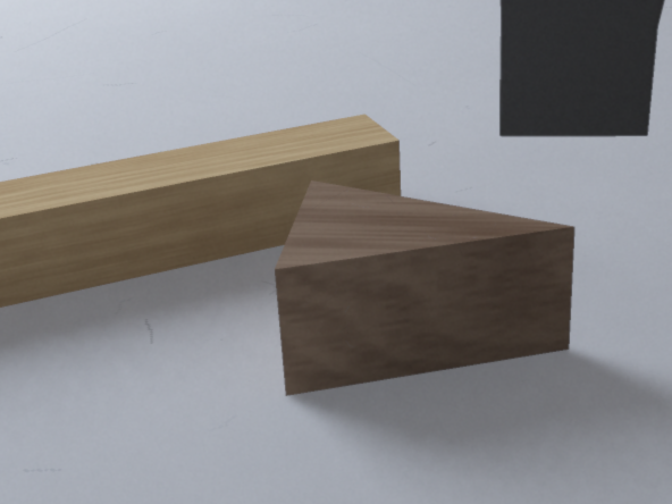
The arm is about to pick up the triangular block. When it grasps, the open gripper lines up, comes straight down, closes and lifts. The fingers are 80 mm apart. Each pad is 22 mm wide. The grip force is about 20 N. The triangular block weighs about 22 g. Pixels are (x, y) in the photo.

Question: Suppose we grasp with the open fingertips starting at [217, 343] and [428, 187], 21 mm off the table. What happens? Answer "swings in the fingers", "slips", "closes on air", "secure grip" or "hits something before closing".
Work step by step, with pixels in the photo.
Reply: Way in: clear.
The fingers overlap it by 7 mm from their tips.
Width at the pads: 40 mm
Once gripped, the pads press on it head-on.
Weight: about 22 g
Center of mass: [388, 285], 11 mm horizontally from the middle of where it's gripped
The pads can hold that.
Answer: secure grip
